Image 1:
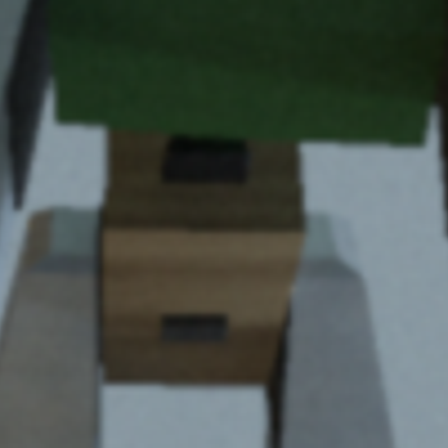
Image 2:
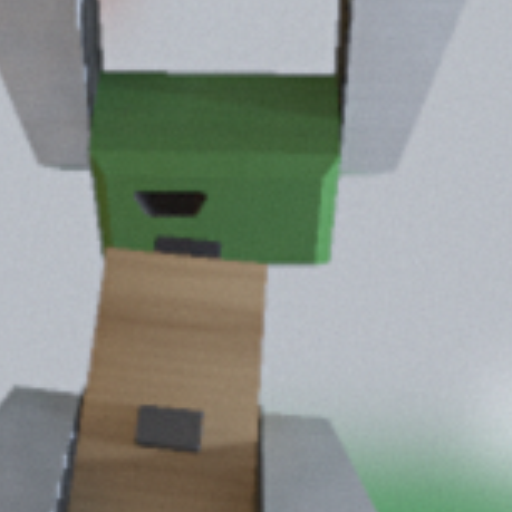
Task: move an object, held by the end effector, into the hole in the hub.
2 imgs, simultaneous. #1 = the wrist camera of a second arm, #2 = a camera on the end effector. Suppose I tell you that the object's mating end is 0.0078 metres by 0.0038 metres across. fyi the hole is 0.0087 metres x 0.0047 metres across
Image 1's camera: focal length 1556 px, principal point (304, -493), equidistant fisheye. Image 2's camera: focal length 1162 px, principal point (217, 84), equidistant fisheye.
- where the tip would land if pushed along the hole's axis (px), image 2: (190, 203)
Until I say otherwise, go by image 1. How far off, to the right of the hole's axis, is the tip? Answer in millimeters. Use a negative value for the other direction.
2.4
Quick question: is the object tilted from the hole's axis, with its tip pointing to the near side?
yes
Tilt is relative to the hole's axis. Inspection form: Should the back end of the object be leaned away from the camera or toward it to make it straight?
The back end should be leaned 8.1° toward the camera.
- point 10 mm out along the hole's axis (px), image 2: (165, 269)
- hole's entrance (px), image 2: (170, 204)
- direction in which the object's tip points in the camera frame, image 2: [0.08, -0.78, 0.62]
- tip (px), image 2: (187, 245)
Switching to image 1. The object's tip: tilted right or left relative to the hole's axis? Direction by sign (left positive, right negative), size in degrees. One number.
-2.2
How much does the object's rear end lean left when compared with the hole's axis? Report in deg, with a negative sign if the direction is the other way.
2.2
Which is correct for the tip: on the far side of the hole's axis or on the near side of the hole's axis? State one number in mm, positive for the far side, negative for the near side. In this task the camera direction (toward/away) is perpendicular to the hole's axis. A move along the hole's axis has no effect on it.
-0.4
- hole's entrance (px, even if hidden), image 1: (181, 85)
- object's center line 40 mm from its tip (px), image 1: (185, 316)
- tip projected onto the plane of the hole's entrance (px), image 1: (209, 90)
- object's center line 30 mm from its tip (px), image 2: (162, 490)
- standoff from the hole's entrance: 6.6 mm
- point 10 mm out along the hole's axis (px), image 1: (179, 156)
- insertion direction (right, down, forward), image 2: [0.03, -0.68, 0.73]
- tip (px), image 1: (207, 137)
